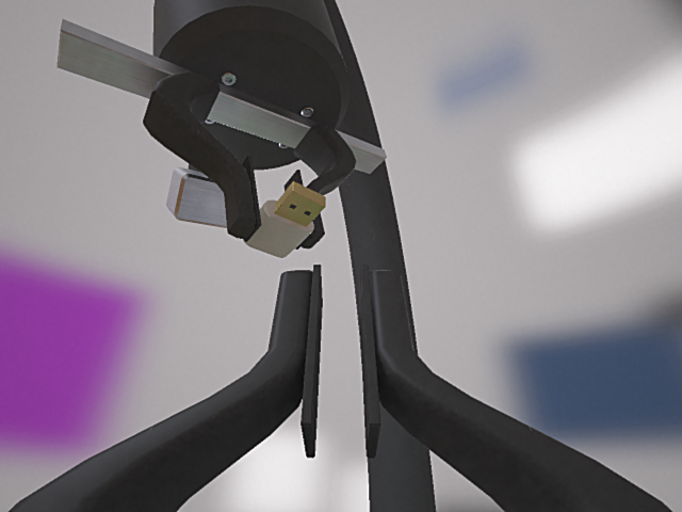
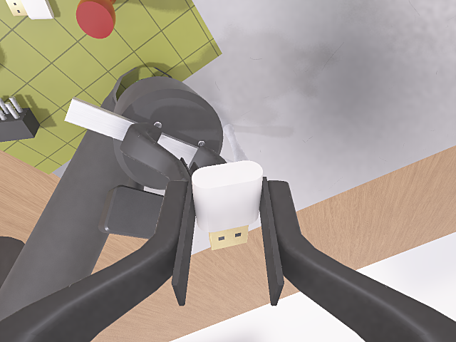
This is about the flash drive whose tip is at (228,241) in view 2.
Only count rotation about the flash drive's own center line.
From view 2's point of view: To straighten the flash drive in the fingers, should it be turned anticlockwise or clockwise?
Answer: clockwise

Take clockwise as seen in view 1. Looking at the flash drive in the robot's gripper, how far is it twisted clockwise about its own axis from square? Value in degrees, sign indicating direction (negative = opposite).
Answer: 14
